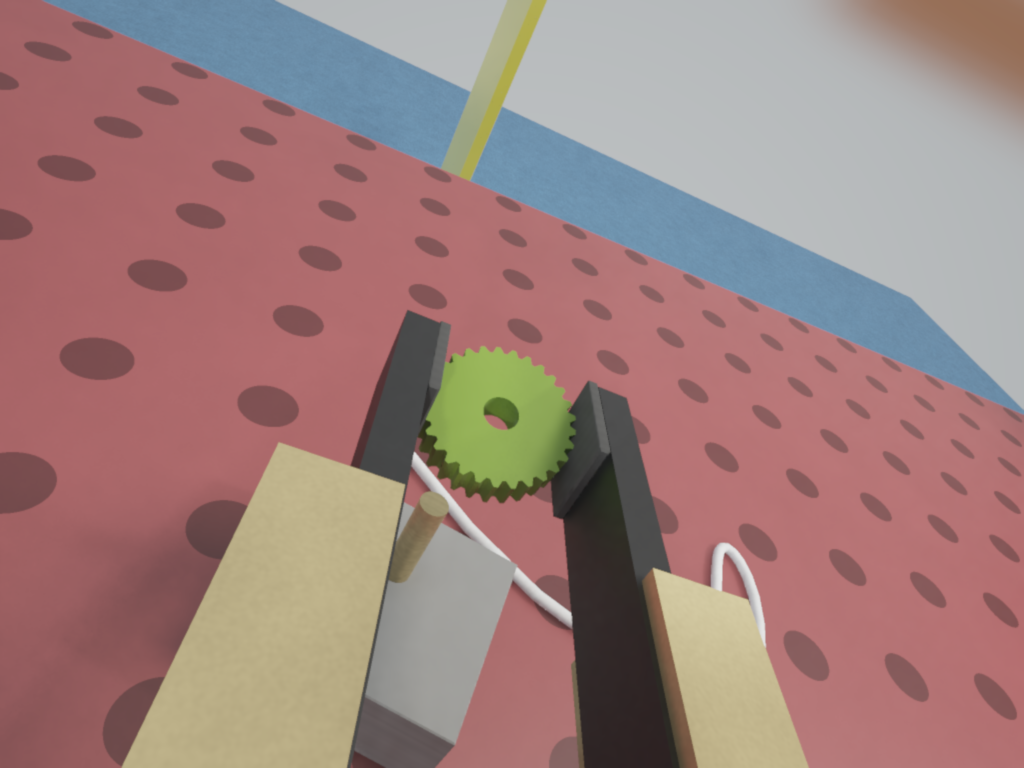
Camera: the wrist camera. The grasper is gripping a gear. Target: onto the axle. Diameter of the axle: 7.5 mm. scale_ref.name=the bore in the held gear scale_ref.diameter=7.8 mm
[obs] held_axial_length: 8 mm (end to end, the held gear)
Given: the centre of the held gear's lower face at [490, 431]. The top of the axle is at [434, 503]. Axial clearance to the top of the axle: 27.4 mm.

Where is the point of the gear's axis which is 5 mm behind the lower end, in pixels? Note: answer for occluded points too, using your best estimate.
[497, 420]
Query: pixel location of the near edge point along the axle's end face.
[428, 513]
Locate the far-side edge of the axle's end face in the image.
[440, 494]
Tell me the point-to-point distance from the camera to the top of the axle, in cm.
16.1 cm
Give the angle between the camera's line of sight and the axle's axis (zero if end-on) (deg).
44°
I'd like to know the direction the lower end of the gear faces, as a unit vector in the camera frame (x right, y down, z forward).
[-0.30, 0.51, 0.81]
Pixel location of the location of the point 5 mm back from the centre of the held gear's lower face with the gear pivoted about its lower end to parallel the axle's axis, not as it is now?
[500, 414]
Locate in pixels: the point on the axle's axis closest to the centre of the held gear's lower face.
[479, 425]
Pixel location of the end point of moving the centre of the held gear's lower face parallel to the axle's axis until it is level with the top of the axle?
[445, 509]
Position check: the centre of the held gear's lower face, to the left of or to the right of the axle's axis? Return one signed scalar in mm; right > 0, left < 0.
2.8
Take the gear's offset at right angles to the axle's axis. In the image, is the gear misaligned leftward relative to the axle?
No
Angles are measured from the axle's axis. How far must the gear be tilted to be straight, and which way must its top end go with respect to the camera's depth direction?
20 degrees, top end away from the camera
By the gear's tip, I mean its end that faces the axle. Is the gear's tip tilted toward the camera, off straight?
No.
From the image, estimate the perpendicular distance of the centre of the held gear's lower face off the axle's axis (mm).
2.8 mm
